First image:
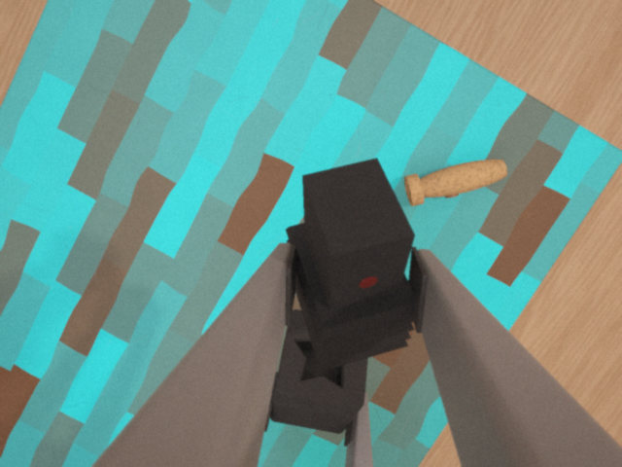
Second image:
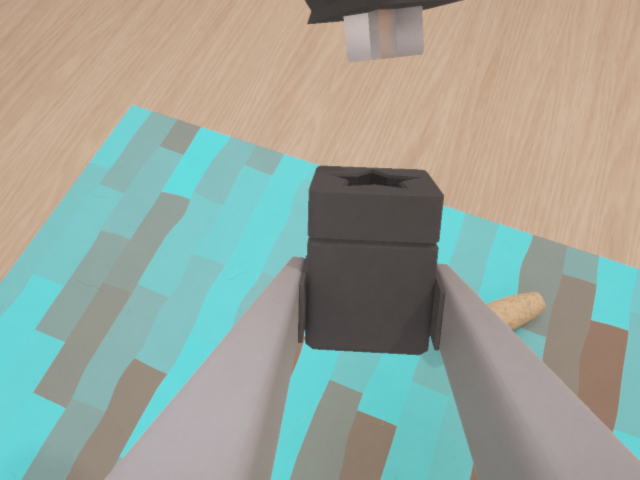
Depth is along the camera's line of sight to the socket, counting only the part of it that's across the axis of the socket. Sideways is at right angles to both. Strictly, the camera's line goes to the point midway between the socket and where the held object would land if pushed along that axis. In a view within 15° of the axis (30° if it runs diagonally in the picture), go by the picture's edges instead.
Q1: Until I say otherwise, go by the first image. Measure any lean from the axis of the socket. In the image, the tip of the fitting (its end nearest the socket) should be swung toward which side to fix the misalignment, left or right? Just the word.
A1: left
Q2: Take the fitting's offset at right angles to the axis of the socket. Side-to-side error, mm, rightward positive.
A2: 1 mm
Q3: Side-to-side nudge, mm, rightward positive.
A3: -1 mm
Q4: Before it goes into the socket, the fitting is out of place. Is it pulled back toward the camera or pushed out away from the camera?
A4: Pushed out
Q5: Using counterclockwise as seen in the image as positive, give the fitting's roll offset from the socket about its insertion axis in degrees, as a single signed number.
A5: 25
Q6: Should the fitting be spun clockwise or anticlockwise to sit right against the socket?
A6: clockwise
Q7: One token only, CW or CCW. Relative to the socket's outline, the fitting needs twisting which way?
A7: CW
